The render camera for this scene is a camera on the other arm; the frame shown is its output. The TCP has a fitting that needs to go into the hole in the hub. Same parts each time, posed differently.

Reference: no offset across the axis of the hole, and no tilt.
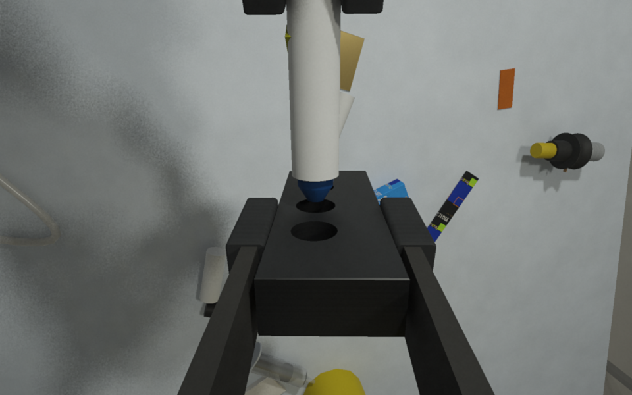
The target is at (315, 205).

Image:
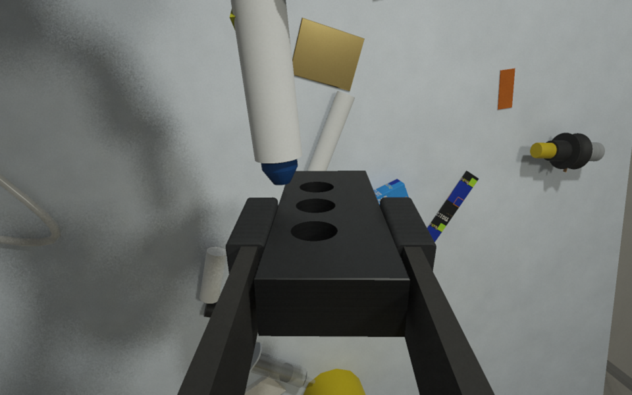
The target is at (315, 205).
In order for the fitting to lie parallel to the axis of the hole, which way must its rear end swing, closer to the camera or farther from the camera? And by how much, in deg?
1° closer

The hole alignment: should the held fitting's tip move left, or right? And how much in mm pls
11.2 mm right
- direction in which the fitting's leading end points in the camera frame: [0.09, 0.94, 0.33]
